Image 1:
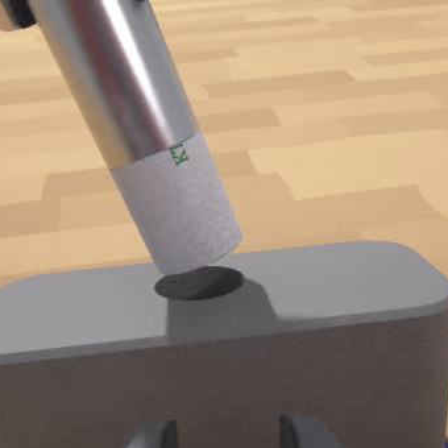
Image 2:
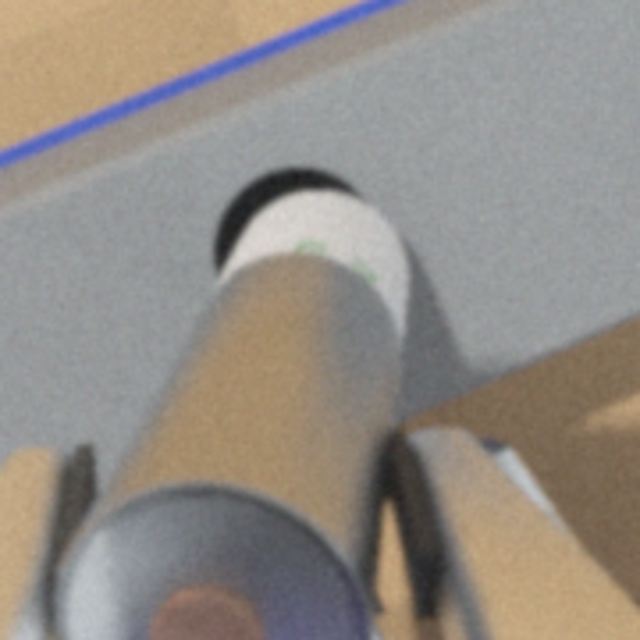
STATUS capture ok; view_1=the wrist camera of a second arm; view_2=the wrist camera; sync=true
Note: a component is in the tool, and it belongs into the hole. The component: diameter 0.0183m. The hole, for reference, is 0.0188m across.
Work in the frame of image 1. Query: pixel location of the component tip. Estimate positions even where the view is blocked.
(200, 253)
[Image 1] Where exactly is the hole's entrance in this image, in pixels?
(199, 282)
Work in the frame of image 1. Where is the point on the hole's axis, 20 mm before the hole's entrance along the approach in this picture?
(188, 185)
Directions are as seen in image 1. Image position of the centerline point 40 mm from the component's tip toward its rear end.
(107, 42)
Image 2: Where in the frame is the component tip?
(321, 274)
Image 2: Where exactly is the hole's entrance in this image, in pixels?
(297, 250)
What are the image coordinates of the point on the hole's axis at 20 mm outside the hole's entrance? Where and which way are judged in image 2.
(330, 292)
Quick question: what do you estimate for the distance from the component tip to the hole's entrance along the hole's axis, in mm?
6.8 mm
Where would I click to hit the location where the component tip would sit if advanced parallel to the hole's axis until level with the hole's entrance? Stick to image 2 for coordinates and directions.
(310, 261)
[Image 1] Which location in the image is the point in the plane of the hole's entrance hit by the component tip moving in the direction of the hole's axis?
(204, 284)
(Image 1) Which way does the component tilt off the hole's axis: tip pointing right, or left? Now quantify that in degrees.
right, 17°
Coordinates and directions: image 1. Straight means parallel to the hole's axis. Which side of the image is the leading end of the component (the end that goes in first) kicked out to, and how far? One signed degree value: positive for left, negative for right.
-17°
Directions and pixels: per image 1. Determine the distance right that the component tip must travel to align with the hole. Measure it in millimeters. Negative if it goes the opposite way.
-0.9
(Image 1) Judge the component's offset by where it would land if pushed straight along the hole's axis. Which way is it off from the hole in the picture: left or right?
Right
